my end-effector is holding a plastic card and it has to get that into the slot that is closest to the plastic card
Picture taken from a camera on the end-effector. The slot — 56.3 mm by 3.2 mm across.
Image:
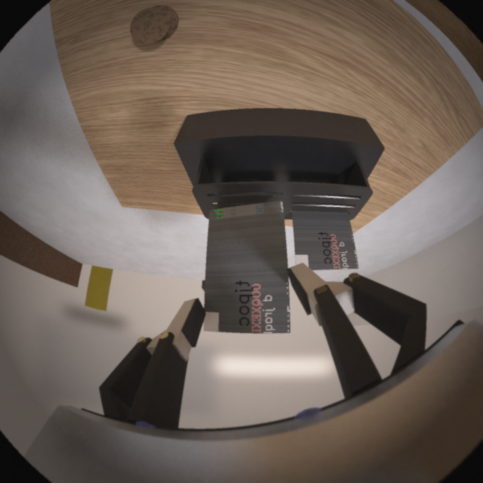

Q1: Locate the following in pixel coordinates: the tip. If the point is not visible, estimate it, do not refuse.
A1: [244, 205]

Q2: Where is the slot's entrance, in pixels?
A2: [244, 194]

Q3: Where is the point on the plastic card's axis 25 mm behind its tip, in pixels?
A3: [244, 237]

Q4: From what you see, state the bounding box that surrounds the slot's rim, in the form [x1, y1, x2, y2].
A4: [207, 192, 282, 196]

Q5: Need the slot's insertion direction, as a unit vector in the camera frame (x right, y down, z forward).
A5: [0.04, -0.92, 0.39]

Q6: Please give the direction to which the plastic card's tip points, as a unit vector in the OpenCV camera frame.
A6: [0.00, -0.94, 0.34]

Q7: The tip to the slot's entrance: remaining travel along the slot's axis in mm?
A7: 11.3 mm

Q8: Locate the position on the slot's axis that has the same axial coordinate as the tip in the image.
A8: [243, 206]

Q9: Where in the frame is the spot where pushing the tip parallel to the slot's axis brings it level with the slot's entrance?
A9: [245, 192]

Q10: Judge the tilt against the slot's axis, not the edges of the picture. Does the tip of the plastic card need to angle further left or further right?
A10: Further right

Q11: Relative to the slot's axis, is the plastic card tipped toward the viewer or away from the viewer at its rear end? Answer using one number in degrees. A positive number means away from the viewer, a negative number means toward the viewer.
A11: 3

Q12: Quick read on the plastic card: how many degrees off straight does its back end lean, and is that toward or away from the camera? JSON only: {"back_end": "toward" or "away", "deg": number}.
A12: {"back_end": "away", "deg": 3}

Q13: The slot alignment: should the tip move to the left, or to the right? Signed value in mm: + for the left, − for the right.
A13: 0.6

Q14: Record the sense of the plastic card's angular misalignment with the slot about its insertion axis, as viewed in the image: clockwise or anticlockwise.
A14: anticlockwise

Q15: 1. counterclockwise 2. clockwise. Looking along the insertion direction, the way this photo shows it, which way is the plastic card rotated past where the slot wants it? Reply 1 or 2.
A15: 1
